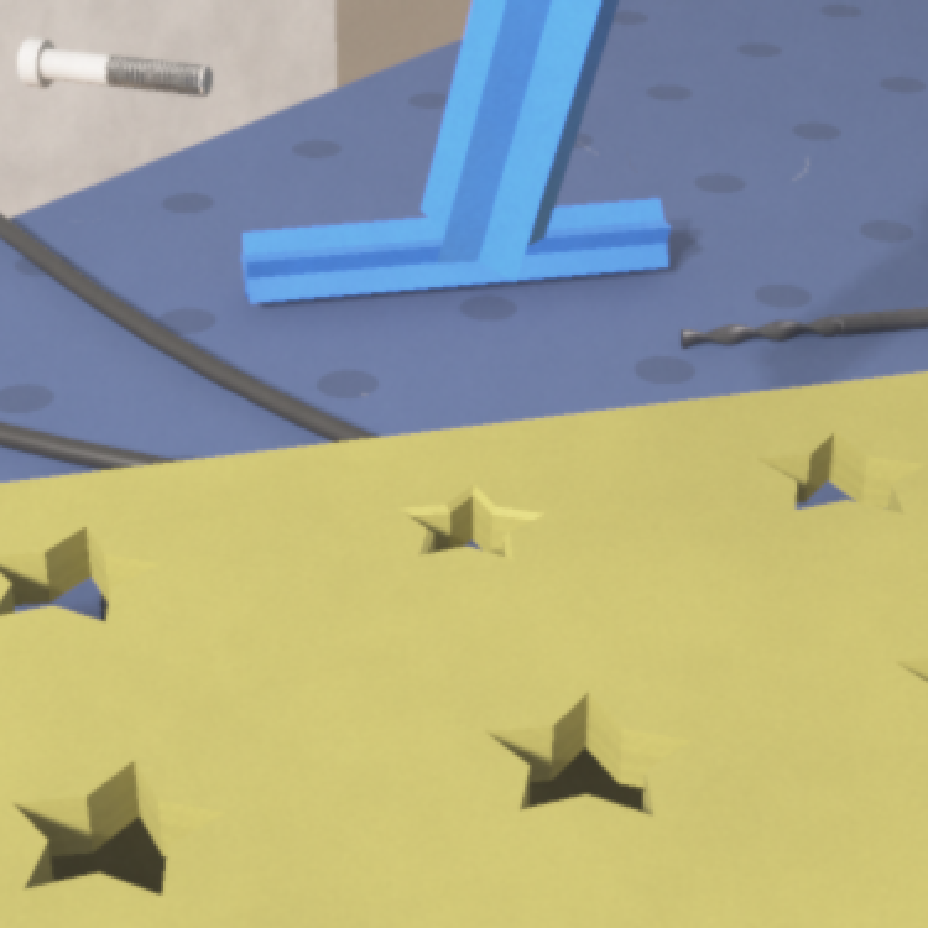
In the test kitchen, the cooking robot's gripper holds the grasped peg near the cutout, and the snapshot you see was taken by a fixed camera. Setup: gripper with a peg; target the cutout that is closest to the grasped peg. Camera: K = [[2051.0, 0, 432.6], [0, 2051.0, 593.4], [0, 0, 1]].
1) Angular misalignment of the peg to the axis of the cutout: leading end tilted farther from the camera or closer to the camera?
Farther
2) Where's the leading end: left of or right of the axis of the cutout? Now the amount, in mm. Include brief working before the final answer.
Leading end at [481, 237], cutout at [469, 523]
Gap along the axis ≈ 39.0 mm
Pushed straight in, it lands at [477, 526]
Its miss has a component of 8.1 px right
Scale that way ≈ 7.95 px/mm
Offset = 8.1 / 7.95 = 1.0 mm
So: Right, 1.0 mm
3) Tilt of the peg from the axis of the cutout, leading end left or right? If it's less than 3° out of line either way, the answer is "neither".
Left
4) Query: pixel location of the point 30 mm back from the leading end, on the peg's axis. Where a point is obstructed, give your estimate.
[542, 20]
